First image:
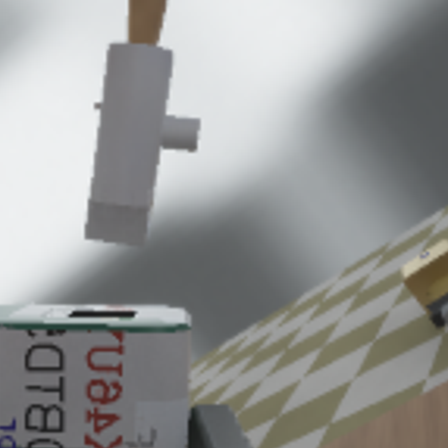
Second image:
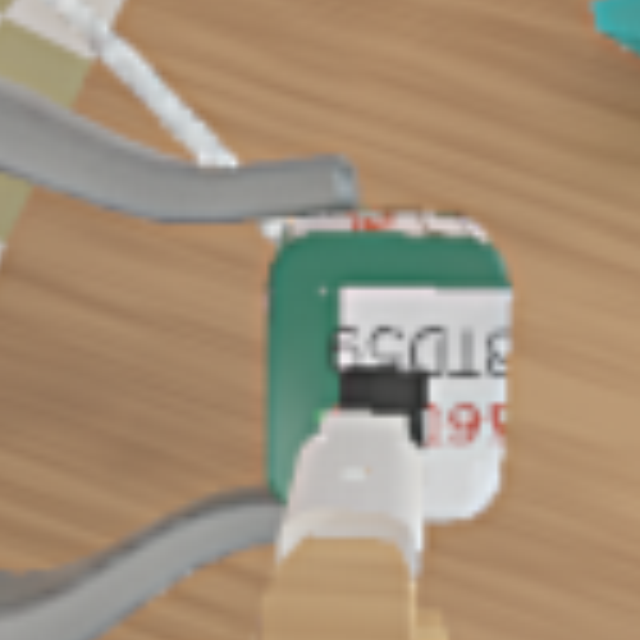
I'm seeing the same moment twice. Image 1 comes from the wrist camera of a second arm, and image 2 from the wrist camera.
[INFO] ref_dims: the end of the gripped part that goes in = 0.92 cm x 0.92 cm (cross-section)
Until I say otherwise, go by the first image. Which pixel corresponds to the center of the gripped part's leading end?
(116, 240)
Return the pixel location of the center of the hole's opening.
(102, 313)
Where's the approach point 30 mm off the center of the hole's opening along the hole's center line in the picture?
(105, 121)
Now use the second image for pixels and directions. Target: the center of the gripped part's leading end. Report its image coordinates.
(363, 451)
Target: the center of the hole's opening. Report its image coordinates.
(383, 409)
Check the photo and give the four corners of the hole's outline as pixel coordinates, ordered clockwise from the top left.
(340, 365), (429, 367), (425, 452), (338, 450)
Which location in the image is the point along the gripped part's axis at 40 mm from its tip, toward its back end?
(340, 611)
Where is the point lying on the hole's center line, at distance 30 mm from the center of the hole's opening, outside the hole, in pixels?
(393, 475)
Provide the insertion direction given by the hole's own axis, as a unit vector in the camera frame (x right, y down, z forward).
[0.00, -0.33, 0.95]
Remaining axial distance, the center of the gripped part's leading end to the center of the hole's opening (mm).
11.8 mm
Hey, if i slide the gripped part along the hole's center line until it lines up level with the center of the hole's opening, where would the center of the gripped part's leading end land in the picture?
(361, 426)
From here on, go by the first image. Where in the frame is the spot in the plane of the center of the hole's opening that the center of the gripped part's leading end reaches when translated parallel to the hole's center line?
(115, 316)
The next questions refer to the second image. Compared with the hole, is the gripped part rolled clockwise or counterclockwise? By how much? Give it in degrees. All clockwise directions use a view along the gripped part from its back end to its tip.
0°
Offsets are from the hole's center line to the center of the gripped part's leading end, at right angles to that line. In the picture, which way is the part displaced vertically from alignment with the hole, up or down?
Down
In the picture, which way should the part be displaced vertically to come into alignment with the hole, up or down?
Up
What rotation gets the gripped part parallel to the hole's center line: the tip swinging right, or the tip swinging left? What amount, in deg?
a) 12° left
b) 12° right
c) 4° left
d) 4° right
c
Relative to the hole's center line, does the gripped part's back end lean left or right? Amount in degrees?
Left, 4°
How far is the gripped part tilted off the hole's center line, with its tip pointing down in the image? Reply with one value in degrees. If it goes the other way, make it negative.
-7
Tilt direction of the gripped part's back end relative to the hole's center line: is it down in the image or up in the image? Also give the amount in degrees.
Down, 7°
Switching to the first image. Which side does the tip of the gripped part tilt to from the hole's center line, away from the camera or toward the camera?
Away
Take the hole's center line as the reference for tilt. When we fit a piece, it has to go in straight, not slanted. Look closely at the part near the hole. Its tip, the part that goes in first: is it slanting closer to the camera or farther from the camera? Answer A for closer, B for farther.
B
